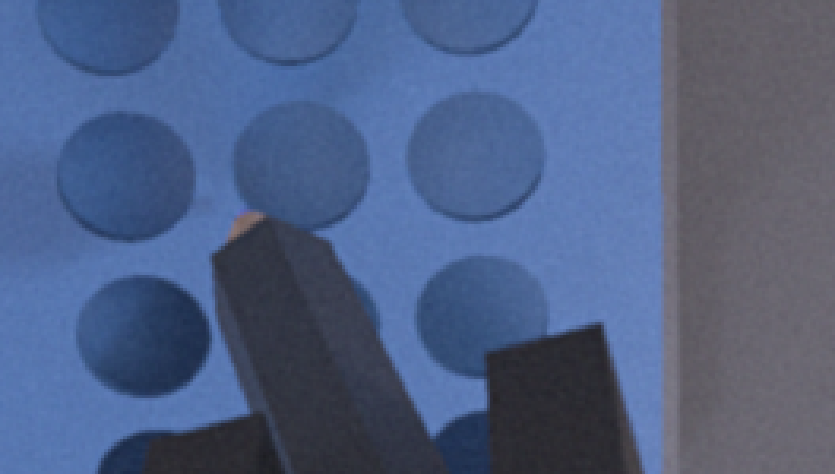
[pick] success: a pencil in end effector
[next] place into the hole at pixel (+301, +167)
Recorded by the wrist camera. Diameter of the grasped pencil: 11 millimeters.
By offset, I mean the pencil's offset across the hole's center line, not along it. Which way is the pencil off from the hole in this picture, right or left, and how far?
Left, 5 mm

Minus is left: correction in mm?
5 mm

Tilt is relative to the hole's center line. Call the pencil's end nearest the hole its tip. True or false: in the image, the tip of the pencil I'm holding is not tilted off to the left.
False

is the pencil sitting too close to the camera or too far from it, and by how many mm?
too far from the camera, 3 mm

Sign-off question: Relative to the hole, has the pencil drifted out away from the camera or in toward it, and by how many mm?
Out away from the camera, 3 mm

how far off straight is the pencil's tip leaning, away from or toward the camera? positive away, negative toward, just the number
+3°

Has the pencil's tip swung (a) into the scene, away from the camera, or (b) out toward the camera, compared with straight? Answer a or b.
a

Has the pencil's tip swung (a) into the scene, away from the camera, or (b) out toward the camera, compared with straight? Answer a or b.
a
